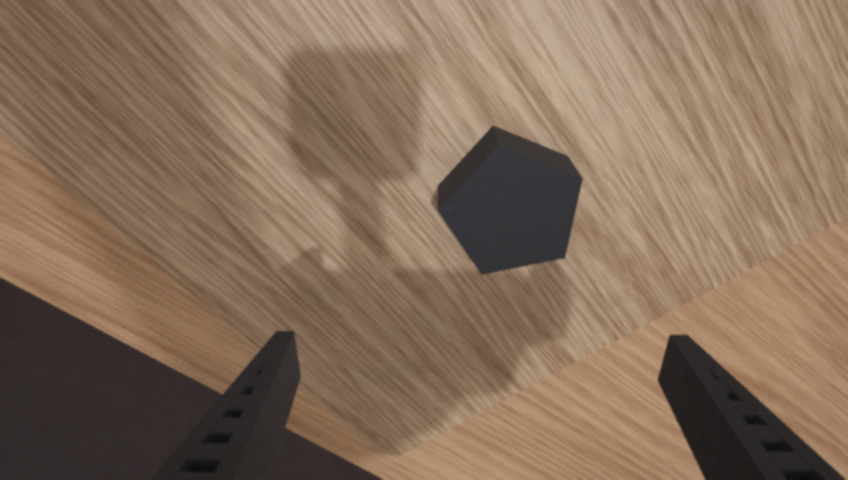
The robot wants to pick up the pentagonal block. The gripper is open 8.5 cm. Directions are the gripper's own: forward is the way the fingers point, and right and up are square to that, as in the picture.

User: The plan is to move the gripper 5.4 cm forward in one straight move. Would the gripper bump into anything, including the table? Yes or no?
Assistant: No
